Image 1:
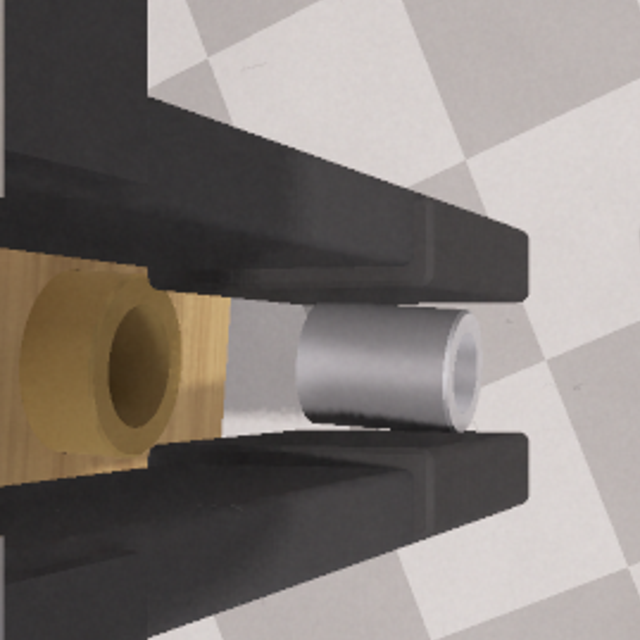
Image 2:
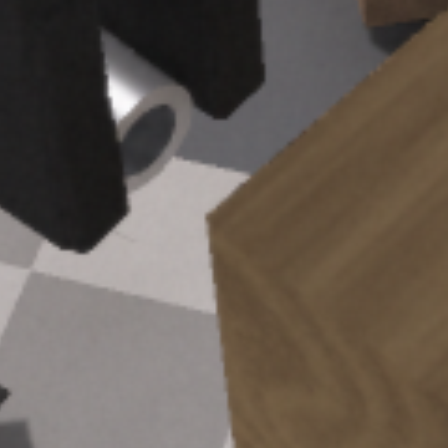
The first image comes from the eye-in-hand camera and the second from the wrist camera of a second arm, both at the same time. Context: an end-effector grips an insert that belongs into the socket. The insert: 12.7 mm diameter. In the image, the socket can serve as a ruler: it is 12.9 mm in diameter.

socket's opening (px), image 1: [140, 366]
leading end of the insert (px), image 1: [320, 362]
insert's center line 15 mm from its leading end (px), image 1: [460, 372]
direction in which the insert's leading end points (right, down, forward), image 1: [-0.96, -0.07, 0.27]
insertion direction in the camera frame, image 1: [-0.96, -0.07, 0.27]
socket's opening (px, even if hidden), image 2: [296, 213]
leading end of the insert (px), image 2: [146, 140]
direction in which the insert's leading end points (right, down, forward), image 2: [0.73, 0.56, -0.38]
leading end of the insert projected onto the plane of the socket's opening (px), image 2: [285, 246]
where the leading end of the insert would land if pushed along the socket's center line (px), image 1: [157, 350]
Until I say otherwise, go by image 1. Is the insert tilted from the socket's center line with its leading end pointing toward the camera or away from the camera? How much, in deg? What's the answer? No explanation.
0 deg
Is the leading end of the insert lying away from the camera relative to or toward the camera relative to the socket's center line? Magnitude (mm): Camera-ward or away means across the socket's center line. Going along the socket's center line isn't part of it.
away, 3.4 mm
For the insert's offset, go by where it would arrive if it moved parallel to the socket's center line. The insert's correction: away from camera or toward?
Toward the camera.
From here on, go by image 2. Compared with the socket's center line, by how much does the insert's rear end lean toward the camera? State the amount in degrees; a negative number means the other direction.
0
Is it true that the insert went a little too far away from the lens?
Yes
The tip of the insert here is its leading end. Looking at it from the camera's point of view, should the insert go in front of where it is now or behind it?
front
